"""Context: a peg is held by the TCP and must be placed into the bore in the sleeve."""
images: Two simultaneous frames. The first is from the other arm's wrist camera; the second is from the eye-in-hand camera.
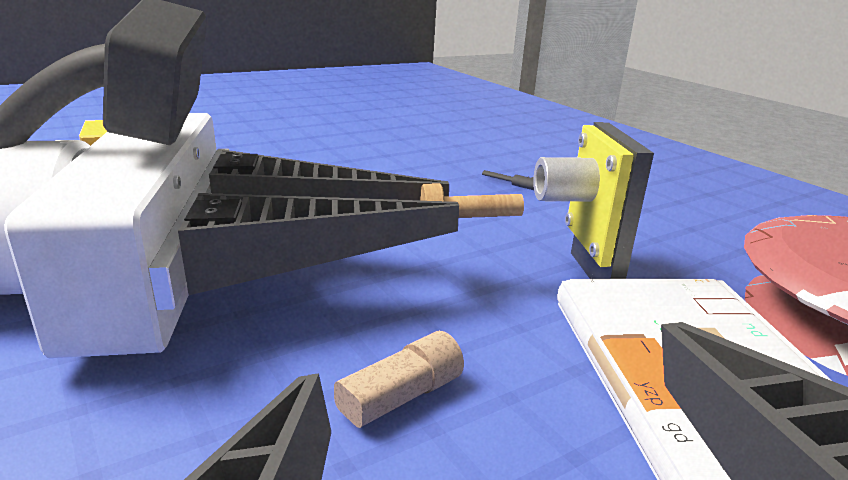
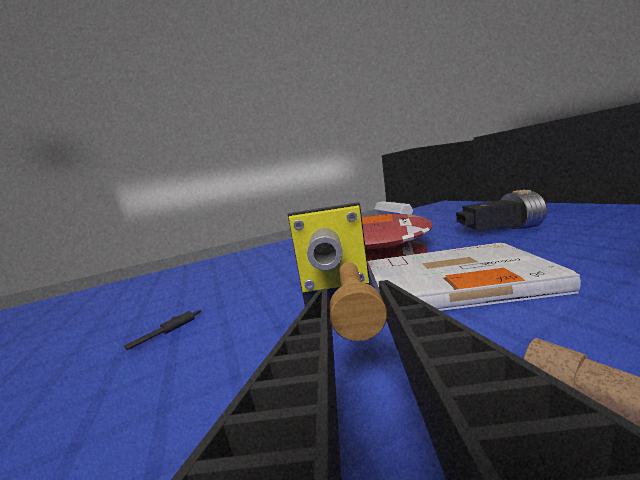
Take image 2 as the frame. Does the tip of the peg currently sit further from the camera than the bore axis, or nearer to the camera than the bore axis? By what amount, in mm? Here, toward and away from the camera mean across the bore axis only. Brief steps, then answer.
Image 2: tip at (348, 270), bore at (324, 253)
Image 1: tip at (521, 204), bore at (540, 179)
Let g be the gap along the axis, d the offset away from image 2's camera, and s the offset to the right in image 2
s ≈ 11.2 mm
In image 2 it looks 8.6 mm out along the axis: 0.29 g + 0.95 d - 0.13 s = 8.6
In image 1 it looks 7.6 mm out along the axis: 0.95 g + 0.11 d - 0.29 s = 7.6
Solving: g = 10.6 mm, d = 7.4 mm
Answer: 7.4 mm further
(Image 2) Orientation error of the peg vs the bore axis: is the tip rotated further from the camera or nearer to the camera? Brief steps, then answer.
If it were straight, the peg would be seen about 21° from end-on
It's seen about 23° from end-on
Its rear end leans 23 - 21 = 2° further from the camera, so its tip points nearer to the camera
Answer: Nearer
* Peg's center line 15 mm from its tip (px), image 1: (486, 206)
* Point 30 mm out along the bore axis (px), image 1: (473, 178)
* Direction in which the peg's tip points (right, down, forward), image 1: [0.99, -0.04, 0.11]
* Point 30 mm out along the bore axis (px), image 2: (324, 273)
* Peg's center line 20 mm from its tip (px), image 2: (352, 289)
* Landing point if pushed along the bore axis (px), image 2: (347, 264)
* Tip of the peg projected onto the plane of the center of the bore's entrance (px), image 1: (545, 204)
